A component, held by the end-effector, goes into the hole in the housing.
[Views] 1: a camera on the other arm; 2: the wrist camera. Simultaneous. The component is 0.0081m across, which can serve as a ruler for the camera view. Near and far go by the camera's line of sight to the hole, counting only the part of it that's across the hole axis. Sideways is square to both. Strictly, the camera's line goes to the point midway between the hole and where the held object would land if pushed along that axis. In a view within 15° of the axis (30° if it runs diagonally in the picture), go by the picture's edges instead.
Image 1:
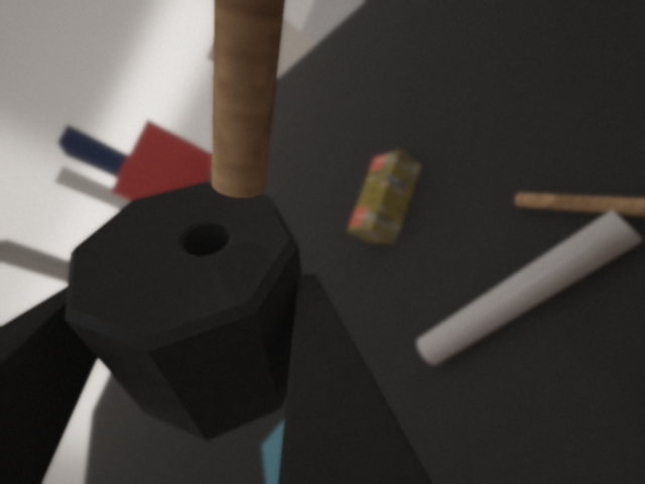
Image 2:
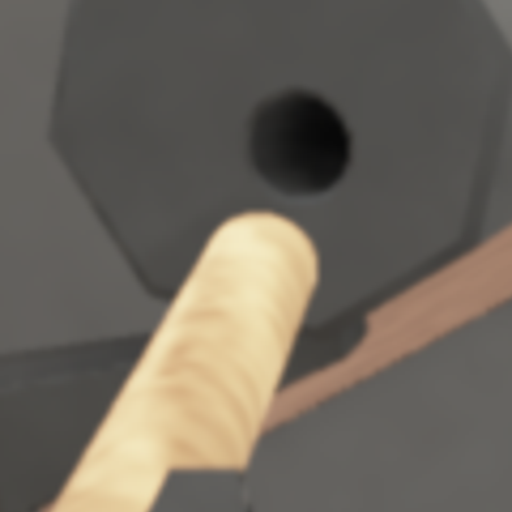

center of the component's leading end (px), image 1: (238, 184)
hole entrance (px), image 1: (205, 237)
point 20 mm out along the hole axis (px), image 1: (171, 132)
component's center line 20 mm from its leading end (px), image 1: (247, 41)
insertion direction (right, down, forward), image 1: [0.03, 0.73, 0.69]
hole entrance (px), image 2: (298, 147)
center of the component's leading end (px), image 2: (262, 266)
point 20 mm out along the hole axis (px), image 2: (211, 166)
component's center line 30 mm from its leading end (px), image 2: (180, 437)
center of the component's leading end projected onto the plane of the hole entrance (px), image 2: (307, 246)
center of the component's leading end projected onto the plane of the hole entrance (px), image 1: (250, 238)

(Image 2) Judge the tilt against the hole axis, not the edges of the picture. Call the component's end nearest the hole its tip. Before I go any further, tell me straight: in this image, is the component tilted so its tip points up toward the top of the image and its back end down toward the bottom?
Yes

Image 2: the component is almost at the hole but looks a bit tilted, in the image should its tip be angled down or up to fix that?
its tip should be angled down.

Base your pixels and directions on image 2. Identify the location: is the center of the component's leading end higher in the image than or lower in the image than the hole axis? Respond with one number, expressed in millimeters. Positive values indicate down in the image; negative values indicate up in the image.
8

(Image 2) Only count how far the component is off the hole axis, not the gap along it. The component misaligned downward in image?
Yes

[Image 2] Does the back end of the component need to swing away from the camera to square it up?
Yes

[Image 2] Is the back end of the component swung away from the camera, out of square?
No
